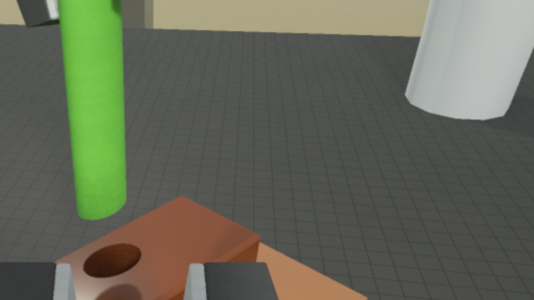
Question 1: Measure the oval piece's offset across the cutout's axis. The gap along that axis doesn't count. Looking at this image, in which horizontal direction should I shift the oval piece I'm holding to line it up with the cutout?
To the right.
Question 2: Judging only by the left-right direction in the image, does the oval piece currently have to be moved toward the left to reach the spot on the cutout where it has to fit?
No
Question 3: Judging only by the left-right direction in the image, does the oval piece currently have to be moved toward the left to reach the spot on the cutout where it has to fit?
No
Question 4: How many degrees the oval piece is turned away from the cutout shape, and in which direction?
17° counterclockwise
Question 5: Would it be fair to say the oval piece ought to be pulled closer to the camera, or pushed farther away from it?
pushed
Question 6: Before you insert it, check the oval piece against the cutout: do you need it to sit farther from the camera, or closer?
Farther
